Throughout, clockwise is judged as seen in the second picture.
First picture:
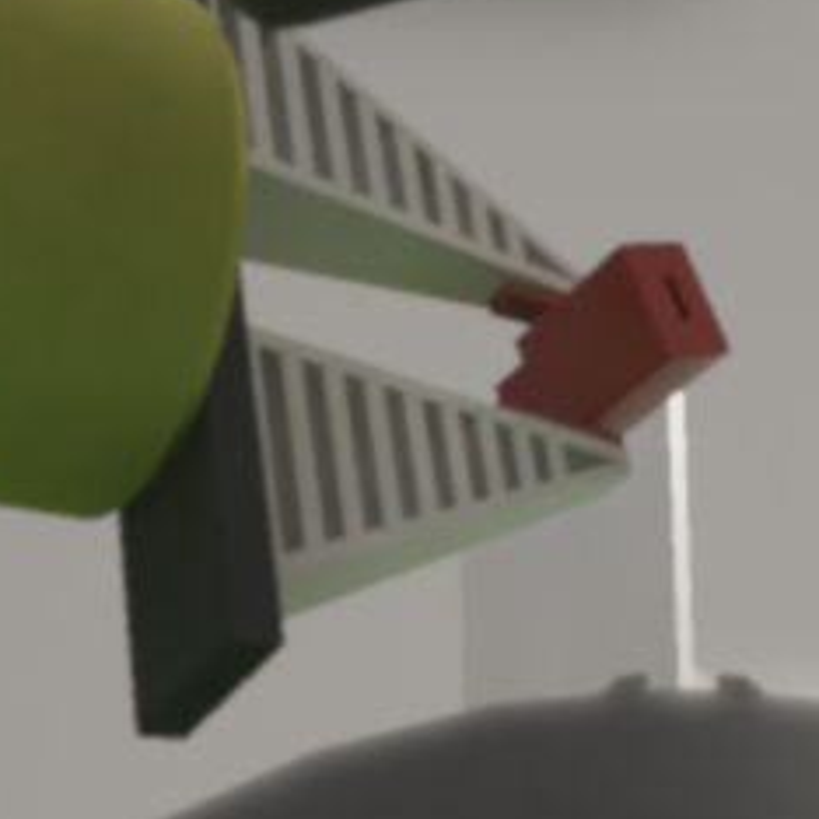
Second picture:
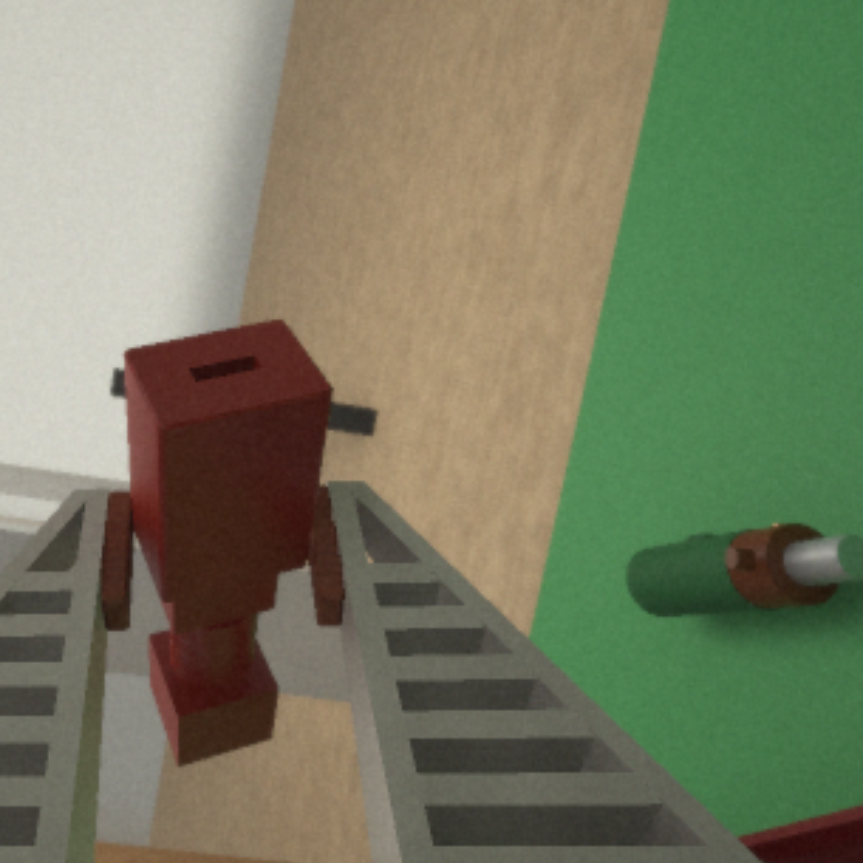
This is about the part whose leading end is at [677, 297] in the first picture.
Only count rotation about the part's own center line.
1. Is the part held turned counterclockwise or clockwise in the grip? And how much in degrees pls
19 deg counterclockwise
